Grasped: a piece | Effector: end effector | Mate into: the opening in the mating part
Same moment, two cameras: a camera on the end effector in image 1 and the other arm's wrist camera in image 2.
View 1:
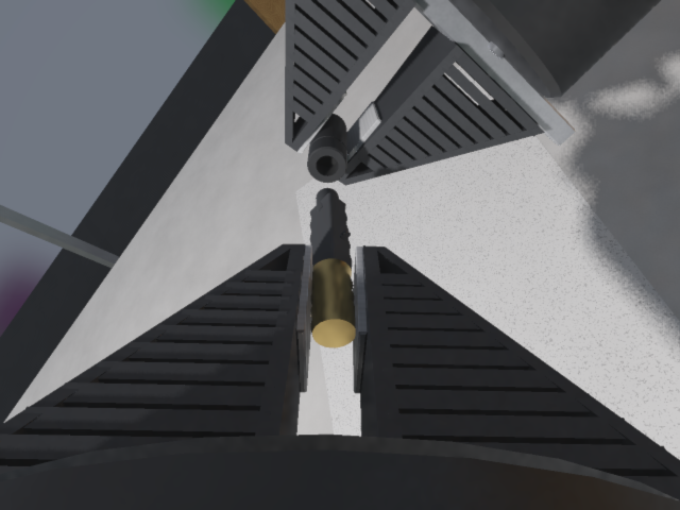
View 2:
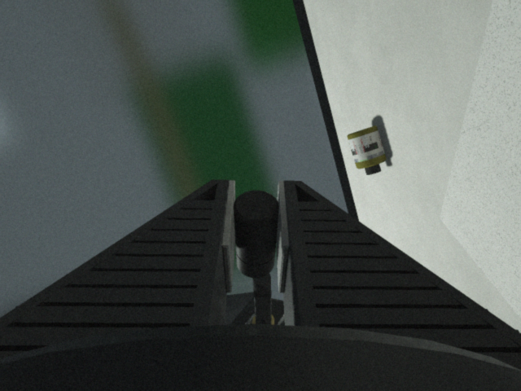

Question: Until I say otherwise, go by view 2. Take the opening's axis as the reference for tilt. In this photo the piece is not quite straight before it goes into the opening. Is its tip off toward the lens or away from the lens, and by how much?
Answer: Away from the lens, 2°

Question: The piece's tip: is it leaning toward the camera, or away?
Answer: away

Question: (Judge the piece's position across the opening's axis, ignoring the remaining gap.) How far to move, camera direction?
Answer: 2 mm toward the camera.

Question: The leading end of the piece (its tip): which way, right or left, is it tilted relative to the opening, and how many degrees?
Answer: Left, 2°

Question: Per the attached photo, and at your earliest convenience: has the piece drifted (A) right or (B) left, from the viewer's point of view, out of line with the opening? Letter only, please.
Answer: A

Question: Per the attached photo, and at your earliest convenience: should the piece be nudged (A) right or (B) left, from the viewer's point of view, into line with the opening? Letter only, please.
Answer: B

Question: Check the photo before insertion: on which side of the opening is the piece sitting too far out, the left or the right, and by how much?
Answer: The right, 2 mm
